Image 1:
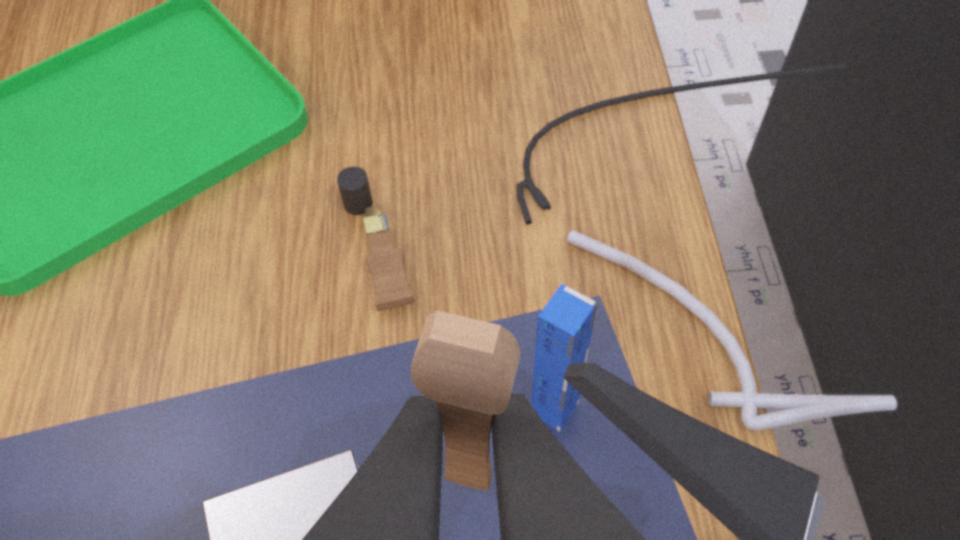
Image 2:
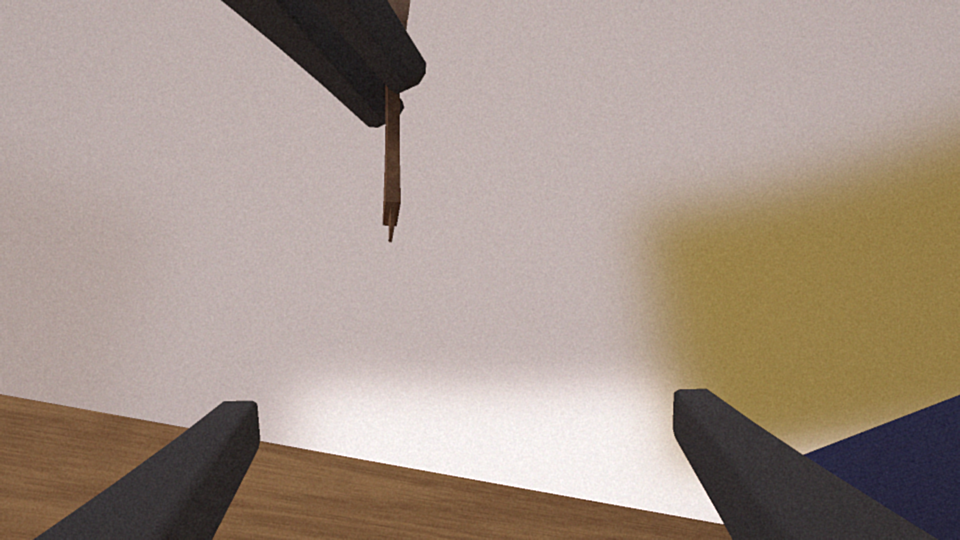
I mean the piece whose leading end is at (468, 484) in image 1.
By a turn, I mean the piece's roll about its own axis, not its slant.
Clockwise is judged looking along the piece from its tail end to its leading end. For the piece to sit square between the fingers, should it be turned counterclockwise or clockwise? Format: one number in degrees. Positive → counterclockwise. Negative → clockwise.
16

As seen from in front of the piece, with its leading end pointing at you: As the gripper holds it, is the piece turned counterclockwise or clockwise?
counterclockwise
